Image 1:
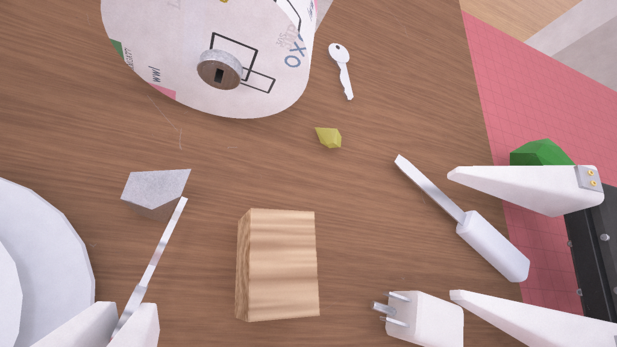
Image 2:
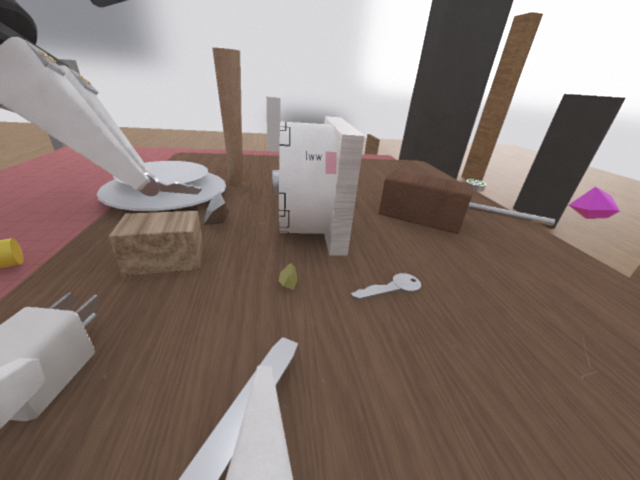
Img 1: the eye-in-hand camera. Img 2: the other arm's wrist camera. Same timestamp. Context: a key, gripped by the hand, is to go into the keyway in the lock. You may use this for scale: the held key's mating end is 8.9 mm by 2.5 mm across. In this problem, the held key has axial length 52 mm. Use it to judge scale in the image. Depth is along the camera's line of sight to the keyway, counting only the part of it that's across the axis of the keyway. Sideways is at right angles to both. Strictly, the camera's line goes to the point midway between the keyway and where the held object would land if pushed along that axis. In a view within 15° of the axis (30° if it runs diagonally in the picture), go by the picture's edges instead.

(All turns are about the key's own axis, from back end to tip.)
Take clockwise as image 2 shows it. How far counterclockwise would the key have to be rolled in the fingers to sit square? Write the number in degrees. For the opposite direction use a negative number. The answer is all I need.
-24

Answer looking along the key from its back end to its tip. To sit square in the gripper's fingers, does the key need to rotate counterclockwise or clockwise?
counterclockwise

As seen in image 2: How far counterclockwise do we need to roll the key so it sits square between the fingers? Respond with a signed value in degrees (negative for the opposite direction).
-24

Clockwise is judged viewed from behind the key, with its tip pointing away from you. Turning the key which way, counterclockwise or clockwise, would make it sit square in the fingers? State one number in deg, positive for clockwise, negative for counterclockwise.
-24
